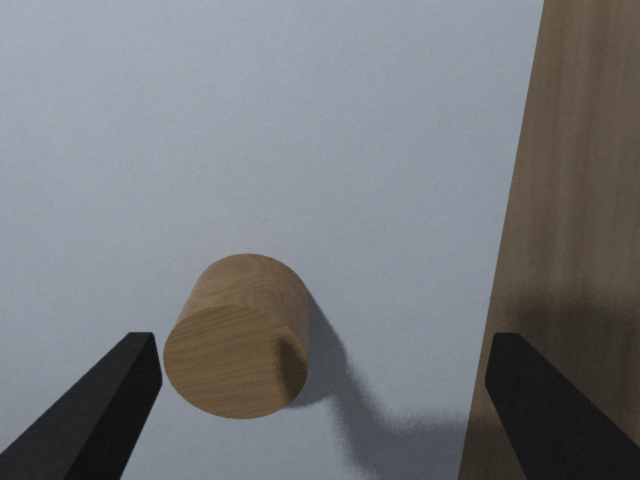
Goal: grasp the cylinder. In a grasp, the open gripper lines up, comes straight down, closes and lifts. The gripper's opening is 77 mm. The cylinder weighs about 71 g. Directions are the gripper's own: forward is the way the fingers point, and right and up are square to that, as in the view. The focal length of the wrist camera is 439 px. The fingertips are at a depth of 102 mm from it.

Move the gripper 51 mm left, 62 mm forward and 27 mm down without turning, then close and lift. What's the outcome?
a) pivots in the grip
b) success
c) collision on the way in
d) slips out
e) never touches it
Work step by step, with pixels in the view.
Open fingertips: [92, 306] and [290, 306]
Their height above the table: 41 mm
Way in: clear.
The fingers overlap it by 3 mm from their tips.
They meet a corner or a slope.
That's too steep for friction to hold.
Answer: d
